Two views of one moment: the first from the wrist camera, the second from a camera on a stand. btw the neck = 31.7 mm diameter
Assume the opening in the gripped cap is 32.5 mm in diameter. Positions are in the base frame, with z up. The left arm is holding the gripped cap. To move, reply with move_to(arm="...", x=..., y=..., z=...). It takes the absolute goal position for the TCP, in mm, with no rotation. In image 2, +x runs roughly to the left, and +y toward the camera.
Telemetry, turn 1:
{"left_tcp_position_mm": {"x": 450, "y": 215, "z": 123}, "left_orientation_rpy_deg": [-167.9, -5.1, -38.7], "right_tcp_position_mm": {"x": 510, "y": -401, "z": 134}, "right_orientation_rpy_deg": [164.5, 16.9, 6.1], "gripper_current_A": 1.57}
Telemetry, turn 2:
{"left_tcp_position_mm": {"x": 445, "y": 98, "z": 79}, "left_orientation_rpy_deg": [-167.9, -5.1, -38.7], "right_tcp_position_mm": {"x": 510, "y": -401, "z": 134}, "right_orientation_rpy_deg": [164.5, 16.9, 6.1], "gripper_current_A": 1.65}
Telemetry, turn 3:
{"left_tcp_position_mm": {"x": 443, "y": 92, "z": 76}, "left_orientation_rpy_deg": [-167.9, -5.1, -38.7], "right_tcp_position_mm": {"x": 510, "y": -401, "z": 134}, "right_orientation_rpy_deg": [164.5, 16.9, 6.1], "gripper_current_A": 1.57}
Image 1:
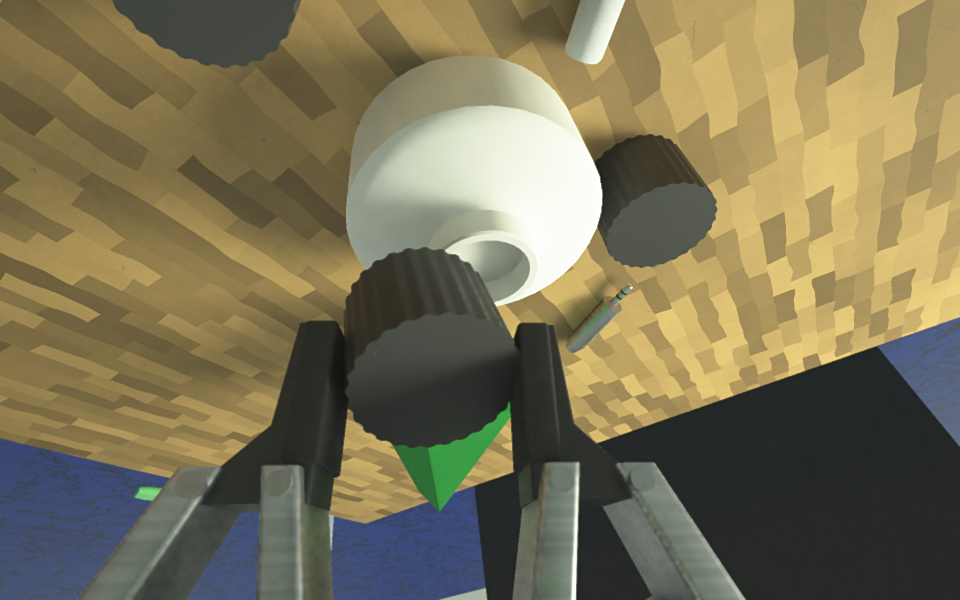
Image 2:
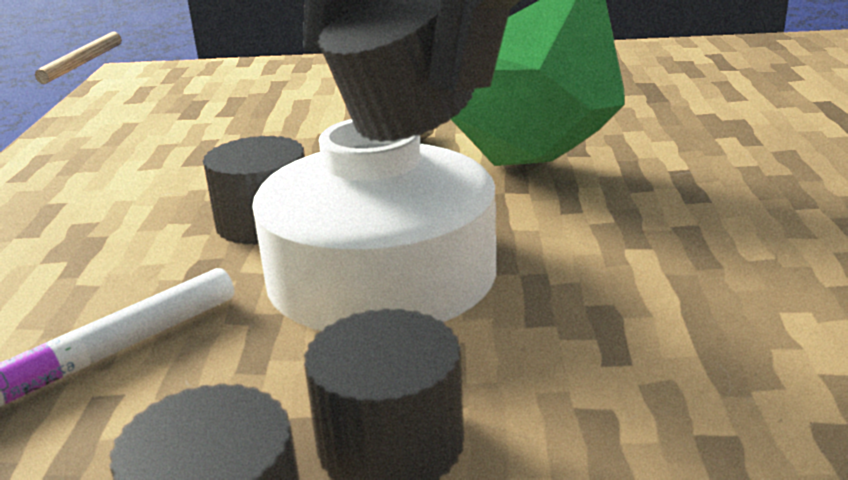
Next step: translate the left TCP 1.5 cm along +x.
move_to(arm="left", x=458, y=92, z=76)
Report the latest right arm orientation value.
[164.5, 16.9, 6.1]
